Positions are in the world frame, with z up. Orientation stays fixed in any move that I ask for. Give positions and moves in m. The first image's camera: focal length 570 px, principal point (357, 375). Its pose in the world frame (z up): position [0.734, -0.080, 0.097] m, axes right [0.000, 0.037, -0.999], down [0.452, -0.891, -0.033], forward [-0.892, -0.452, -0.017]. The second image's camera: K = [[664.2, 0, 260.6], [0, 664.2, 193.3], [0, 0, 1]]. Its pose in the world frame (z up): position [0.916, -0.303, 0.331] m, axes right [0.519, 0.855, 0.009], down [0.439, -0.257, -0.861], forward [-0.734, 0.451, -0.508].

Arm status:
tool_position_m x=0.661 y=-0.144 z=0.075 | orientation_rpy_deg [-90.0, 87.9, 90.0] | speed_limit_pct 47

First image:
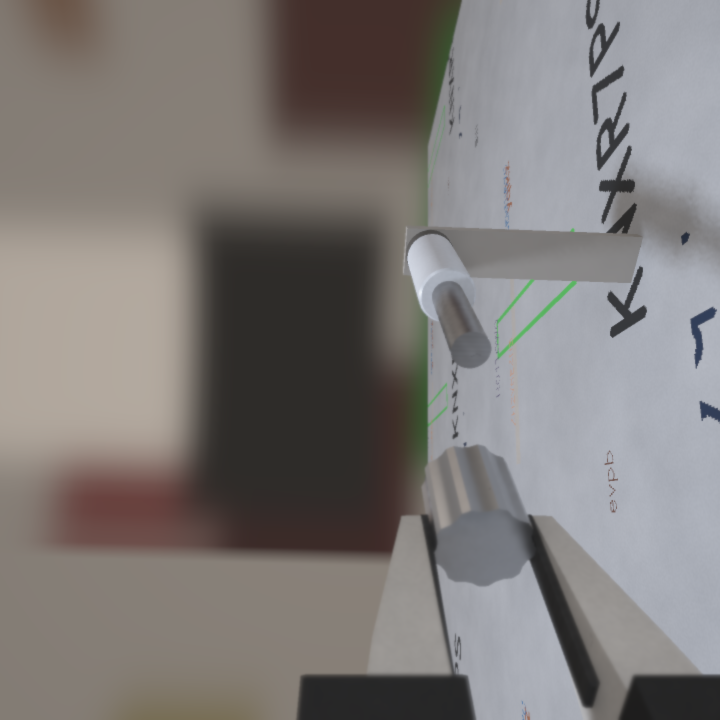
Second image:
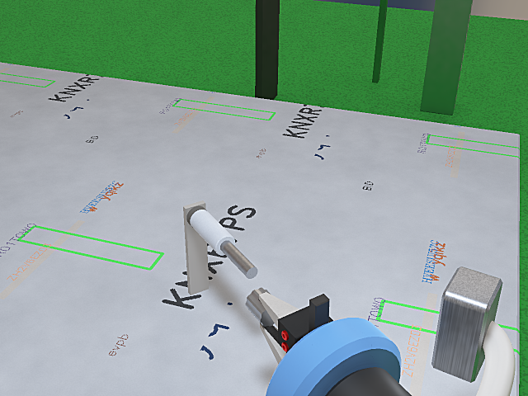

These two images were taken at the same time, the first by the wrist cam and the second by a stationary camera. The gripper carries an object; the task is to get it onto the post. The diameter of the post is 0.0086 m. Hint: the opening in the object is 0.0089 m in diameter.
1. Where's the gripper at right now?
x=0.661 y=-0.144 z=0.075

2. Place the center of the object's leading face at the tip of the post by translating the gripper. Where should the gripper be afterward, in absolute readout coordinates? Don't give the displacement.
x=0.633 y=-0.131 z=0.071
